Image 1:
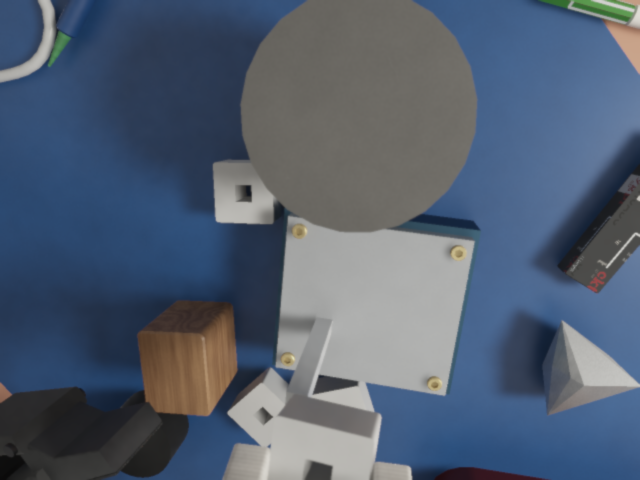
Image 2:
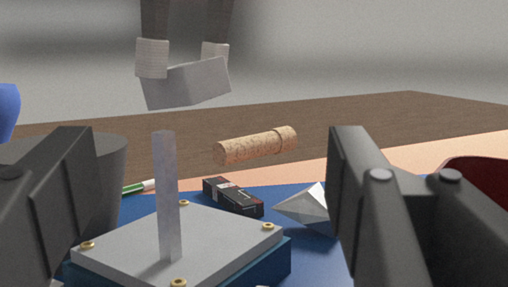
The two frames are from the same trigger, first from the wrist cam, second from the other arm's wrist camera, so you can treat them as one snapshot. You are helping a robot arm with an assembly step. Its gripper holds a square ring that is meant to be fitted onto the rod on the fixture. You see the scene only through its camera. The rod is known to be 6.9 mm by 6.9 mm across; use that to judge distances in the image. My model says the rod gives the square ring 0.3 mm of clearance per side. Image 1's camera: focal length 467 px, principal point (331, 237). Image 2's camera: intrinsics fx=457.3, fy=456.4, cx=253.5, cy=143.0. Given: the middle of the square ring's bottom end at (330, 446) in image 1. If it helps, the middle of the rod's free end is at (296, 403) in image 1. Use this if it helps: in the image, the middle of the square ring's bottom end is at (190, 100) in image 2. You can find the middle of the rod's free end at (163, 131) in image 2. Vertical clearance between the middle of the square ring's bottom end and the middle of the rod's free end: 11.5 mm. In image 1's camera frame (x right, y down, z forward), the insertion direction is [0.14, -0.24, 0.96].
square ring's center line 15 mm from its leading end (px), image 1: (317, 475)
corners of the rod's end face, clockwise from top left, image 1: (286, 391), (307, 395), (305, 414), (284, 411)
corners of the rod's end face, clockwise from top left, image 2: (151, 132), (163, 129), (175, 131), (162, 134)
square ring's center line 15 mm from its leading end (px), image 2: (181, 66)
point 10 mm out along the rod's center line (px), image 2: (161, 108)
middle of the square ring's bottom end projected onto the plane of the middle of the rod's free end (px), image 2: (191, 127)
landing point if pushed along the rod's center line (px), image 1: (335, 421)
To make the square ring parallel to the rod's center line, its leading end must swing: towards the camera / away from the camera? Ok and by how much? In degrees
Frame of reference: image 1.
towards, 8.9 degrees
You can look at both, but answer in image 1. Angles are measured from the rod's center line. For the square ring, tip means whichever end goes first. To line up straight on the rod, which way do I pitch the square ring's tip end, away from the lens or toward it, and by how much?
Toward the lens, 8.9°
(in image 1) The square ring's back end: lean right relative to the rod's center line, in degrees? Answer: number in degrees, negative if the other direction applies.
-7.3
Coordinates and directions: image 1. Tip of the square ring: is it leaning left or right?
Right.
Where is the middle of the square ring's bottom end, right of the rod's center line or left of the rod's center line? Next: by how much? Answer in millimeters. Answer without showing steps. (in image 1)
right, 13.4 mm
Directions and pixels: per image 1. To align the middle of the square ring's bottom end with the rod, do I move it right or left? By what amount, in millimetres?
left, 13.4 mm
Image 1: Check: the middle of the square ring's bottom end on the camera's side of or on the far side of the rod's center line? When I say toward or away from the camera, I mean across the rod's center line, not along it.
far side
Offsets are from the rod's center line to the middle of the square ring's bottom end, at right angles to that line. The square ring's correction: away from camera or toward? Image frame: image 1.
Toward the camera.
